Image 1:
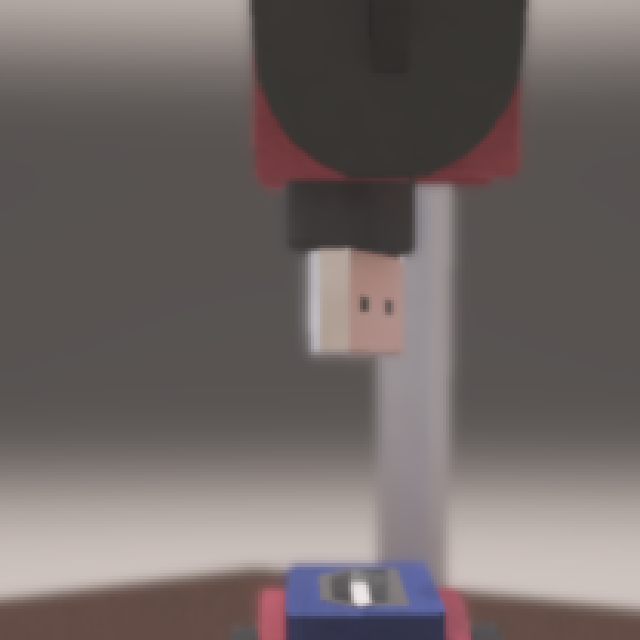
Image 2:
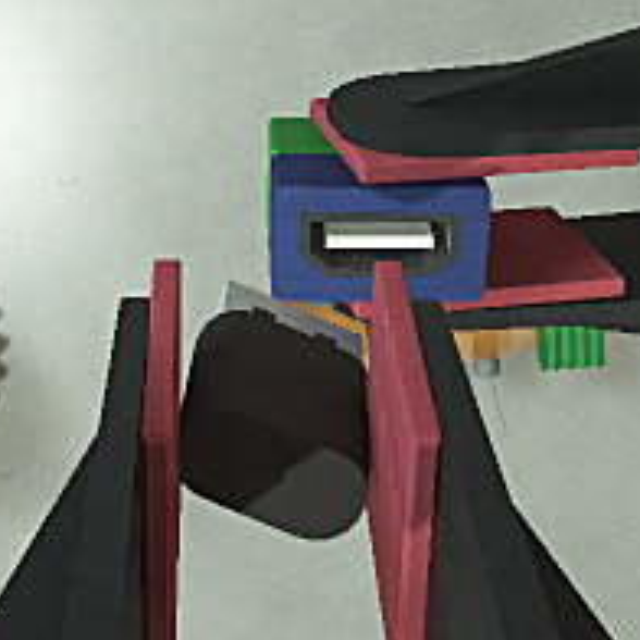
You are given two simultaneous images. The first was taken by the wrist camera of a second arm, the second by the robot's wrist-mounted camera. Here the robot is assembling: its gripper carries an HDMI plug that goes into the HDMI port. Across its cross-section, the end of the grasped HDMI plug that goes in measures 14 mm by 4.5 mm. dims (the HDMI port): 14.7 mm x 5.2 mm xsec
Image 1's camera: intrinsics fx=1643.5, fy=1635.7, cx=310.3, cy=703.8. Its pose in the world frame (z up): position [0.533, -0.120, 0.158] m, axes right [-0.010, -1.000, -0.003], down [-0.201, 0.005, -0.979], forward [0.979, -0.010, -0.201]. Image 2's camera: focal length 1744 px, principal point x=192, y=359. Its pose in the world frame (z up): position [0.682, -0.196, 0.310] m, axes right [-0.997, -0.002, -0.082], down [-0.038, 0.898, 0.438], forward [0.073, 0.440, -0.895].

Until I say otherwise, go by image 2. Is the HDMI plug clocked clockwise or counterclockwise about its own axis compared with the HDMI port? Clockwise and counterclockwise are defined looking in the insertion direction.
Clockwise
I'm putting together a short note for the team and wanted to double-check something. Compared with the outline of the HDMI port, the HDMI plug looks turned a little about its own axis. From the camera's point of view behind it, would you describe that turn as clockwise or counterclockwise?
Clockwise
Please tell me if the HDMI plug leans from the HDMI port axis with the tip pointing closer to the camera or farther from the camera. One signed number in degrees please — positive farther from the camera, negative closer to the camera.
1
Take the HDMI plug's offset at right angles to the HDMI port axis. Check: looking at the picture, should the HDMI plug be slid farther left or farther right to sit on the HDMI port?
Farther right
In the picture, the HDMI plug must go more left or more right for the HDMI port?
More right
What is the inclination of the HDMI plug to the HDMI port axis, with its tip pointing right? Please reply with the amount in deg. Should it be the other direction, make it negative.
5
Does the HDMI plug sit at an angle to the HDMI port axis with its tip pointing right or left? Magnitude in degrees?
Right, 5°
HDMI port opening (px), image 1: x=361, y=586
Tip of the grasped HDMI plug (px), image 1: x=353, y=355
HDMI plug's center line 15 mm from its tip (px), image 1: x=352, y=182
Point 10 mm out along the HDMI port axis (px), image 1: x=360, y=473
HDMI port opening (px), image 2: x=379, y=245
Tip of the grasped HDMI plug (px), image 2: x=287, y=326
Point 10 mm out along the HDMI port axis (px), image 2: x=388, y=284
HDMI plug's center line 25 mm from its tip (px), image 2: x=272, y=456
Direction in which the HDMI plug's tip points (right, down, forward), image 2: [0.10, -0.45, 0.89]
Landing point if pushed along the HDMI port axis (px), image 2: x=280, y=246
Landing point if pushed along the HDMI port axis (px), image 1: x=355, y=564
